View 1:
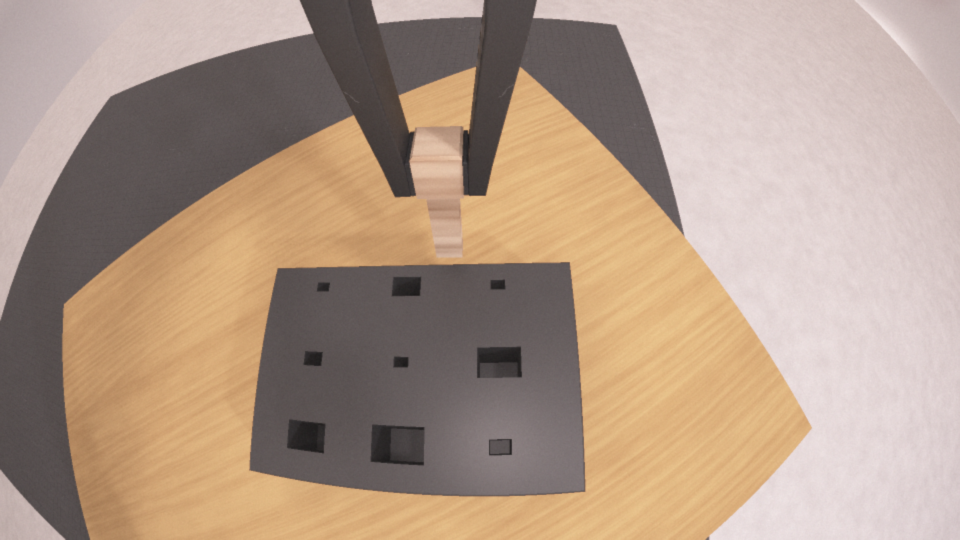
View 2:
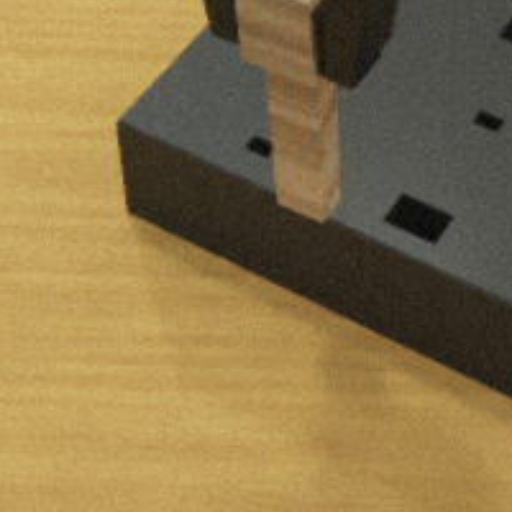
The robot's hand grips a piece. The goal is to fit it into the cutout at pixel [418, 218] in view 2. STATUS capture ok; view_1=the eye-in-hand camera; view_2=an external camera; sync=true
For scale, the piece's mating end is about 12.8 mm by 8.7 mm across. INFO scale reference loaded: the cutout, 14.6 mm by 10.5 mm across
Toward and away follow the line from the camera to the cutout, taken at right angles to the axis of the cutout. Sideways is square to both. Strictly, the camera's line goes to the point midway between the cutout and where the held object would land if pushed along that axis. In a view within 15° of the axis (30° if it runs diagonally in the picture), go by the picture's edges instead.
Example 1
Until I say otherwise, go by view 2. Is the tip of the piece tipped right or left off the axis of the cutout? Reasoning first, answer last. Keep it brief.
Tip at (309, 200)
50 mm back along its center line: (299, 49)
If it were straight, that would be at (314, 44)
The difference has a component of 14.6 px left
At about 4.66 px/mm, that's 14.6 / 4.66 = 3.1 mm
Its rear end leans asin(3.1 / 50) = 4° that way, so its tip points right
Final answer: right
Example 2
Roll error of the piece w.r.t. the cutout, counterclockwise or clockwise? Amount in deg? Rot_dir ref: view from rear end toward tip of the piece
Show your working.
Across its tip, its midline runs from (286, 191) to (331, 210)
Matched to the cutout, that would run from (286, 191) to (331, 210)
So it's rolled about 0°
Final answer: 0 degrees
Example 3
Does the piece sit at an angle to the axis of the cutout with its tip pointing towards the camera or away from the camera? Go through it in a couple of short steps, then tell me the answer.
If it were straight, the piece would be seen about 42° from end-on
It's seen about 40° from end-on
Its rear end leans 42 - 40 = 2° towards the camera, so its tip points away from the camera
Final answer: away
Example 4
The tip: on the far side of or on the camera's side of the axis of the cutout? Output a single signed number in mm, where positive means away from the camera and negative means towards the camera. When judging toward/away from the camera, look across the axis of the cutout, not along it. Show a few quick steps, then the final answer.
View 2: tip at (309, 200), cutout at (418, 218)
View 1: tip at (449, 250), cutout at (406, 286)
Let g be the gap along the axis, d the offset away from view 2's camera, and s the offset to the right in view 2
s ≈ -27.3 mm
In view 2 it looks 0.9 mm out along the axis: 0.66 g + 0.75 d + 0.04 s = 0.9
In view 1 it looks 5.7 mm out along the axis: 0.45 g - 0.89 d + 0.06 s = 5.7
Solving: g = 7.9 mm, d = -4.3 mm
Final answer: -4.3
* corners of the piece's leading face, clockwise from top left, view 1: (437, 242), (462, 242), (462, 257), (436, 257)
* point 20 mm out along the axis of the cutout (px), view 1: (397, 268)
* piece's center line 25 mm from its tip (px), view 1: (446, 220)
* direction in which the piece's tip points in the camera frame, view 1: [0.00, 0.49, 0.87]
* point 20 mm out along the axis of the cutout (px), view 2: (426, 162)
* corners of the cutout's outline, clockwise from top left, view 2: (402, 193), (454, 216), (434, 243), (382, 220)
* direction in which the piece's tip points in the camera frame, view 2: [0.06, 0.52, 0.85]
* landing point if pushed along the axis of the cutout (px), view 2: (308, 222)
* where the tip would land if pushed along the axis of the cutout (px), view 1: (451, 257)
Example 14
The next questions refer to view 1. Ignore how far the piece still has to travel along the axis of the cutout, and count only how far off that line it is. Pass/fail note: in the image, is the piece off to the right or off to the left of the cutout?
Off to the right
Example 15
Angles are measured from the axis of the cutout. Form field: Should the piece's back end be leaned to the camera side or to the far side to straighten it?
The back end should be leaned 2° to the camera side.
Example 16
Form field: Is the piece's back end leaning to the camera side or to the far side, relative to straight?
The back end leans 2° to the far side.
